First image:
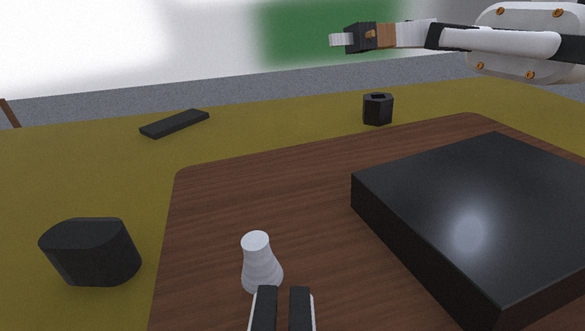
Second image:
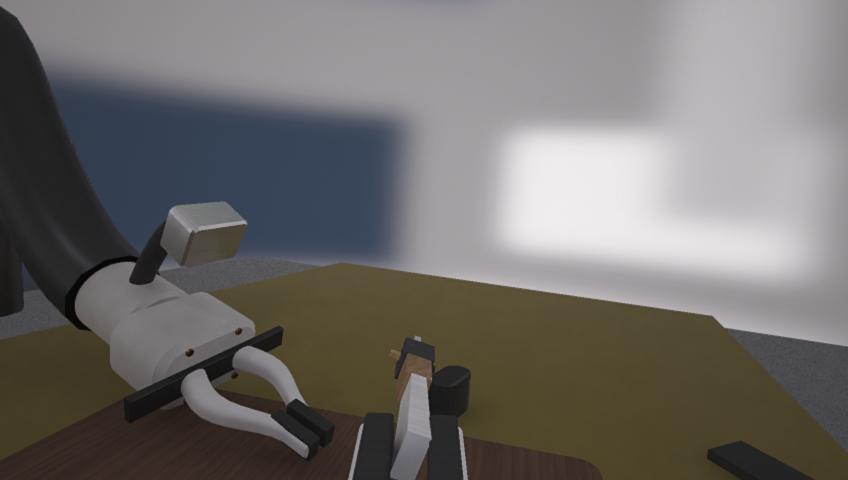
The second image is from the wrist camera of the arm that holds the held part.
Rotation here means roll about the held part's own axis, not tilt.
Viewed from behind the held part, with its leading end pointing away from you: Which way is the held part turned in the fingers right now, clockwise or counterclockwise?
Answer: clockwise
